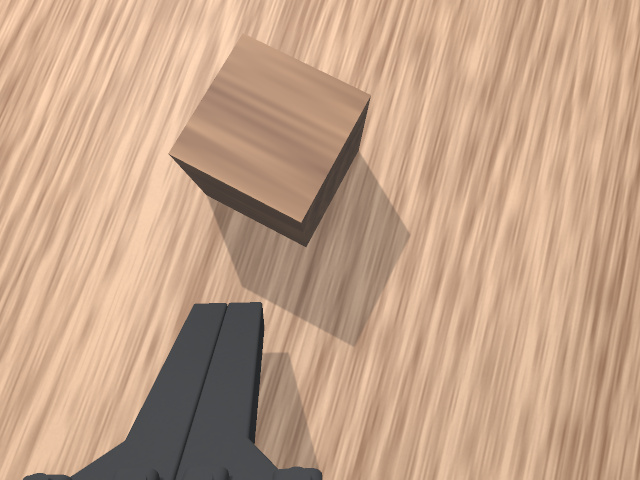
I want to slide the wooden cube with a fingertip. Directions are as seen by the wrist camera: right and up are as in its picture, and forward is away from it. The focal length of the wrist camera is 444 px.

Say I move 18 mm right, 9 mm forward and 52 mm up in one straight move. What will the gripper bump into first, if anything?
The wooden cube
